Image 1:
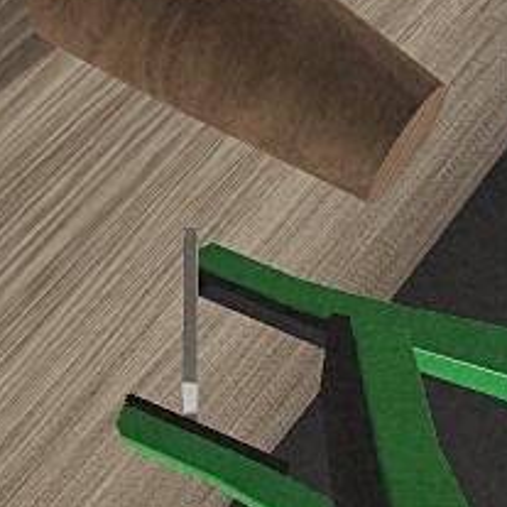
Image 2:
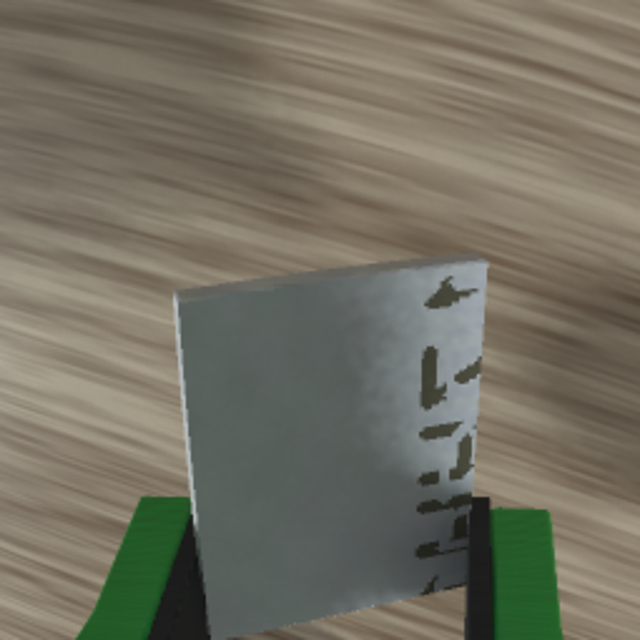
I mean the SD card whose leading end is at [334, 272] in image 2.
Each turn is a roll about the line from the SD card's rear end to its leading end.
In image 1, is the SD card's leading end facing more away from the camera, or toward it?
toward

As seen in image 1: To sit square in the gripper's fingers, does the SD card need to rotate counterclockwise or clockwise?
clockwise

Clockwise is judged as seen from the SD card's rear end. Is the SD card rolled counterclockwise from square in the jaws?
no

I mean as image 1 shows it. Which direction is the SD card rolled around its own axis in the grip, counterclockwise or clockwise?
counterclockwise

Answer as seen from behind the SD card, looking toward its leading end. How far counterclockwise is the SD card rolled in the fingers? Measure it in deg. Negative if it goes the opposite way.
-24
